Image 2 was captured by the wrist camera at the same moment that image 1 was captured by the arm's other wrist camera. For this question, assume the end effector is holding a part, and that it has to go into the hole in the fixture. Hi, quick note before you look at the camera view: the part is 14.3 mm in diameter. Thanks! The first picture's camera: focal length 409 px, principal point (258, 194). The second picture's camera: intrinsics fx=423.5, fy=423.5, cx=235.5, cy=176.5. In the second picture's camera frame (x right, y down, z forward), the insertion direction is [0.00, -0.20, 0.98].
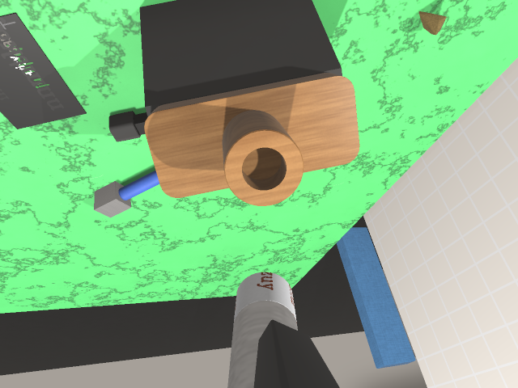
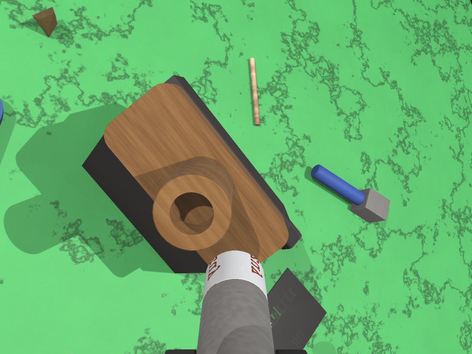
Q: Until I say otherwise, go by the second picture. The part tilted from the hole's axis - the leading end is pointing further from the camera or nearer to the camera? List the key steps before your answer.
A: Leading end at (234, 276)
20 mm back along its center line: (235, 328)
If it were straight, that would be at (234, 319)
The difference has a component of 9.3 px further from the camera
At about 4.59 px/mm, that's 9.3 / 4.59 = 2.0 mm
Its rear end leans asin(2.0 / 20) = 6° that way, so its leading end points nearer to the camera
So: nearer
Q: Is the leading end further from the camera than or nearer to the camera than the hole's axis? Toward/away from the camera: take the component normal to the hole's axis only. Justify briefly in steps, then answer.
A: The second picture: leading end at (234, 276), hole at (191, 213)
The first picture: leading end at (264, 296), hole at (264, 169)
Let g be the gap along the axis, d the offset away from the second picture's camera, and s the offset to the right in the second picture
s ≈ 16.2 mm
In the second picture it looks 10.6 mm out along the axis: 0.3 g + 0.94 d - 0.16 s = 10.6
In the first picture it looks 30.1 mm out along the axis: 0.31 g - 0.81 d + 0.49 s = 30.1
Solving: g = 59.0 mm, d = -4.8 mm
So: nearer
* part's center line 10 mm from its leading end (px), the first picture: (265, 319)
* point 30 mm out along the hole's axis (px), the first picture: (275, 198)
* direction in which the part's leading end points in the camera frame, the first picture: [0.00, -0.31, 0.95]
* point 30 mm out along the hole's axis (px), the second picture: (181, 241)
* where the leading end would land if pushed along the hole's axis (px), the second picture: (235, 209)
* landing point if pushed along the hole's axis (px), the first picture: (247, 208)
